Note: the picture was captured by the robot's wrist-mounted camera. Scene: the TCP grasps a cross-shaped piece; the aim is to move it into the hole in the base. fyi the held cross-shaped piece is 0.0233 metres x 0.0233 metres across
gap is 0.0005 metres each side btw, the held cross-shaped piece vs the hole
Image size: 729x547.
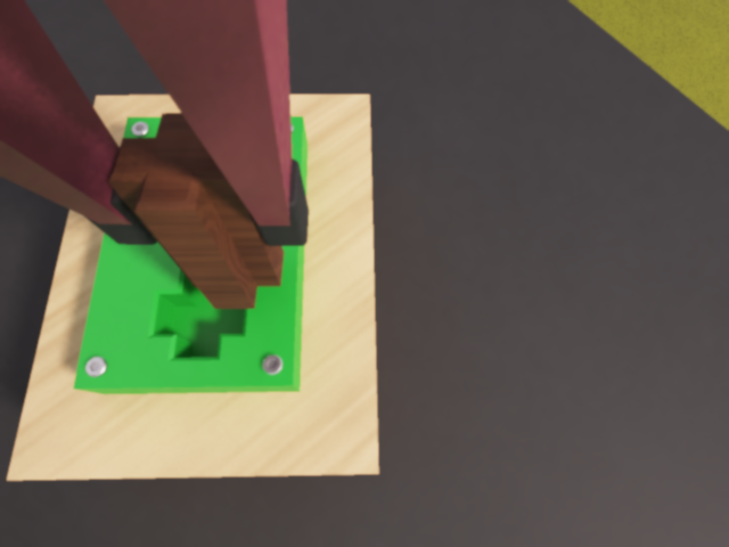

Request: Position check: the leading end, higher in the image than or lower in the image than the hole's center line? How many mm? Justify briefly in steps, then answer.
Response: Leading end at (241, 271), hole at (199, 312)
Gap along the axis ≈ 3.3 mm
Pushed straight in, it lands at (244, 275)
Its miss has a component of 37.6 px toward the top of the picture
Scale that way ≈ 3.43 px/mm
Offset = 37.6 / 3.43 = 11.0 mm
Answer: higher, 11.0 mm
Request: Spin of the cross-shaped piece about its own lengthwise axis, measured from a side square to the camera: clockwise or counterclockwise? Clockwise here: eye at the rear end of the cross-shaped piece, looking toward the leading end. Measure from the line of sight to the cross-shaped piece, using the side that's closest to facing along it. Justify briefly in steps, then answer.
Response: Across its leading end, its midline runs from (204, 271) to (279, 271)
Square to the camera, that would run from (206, 289) to (275, 253)
So it's rolled about 33° clockwise
Answer: clockwise
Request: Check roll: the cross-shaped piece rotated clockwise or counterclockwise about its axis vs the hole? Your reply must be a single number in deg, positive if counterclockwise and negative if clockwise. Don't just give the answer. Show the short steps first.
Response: Across its leading end, its midline runs from (204, 271) to (279, 271)
Matched to the hole, that would run from (203, 272) to (279, 270)
So it's rolled about 1° clockwise
Answer: -1
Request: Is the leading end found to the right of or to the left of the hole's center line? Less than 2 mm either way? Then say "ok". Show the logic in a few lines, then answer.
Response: Leading end at (241, 271), hole at (199, 312)
Gap along the axis ≈ 3.3 mm
Pushed straight in, it lands at (244, 275)
Its miss has a component of 40.7 px right
Scale that way ≈ 3.58 px/mm
Offset = 40.7 / 3.58 = 11.4 mm
Answer: right
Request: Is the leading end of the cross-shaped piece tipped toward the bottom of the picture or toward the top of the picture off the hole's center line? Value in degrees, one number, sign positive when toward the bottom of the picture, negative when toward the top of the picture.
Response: 7
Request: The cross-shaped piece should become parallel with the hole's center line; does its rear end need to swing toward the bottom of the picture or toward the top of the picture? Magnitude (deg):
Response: down, 7 deg
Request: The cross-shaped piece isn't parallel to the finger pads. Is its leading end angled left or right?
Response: right
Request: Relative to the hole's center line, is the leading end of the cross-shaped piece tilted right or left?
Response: right
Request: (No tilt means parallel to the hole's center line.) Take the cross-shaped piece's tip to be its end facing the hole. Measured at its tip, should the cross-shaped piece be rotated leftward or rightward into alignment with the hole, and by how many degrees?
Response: Leftward, 2°
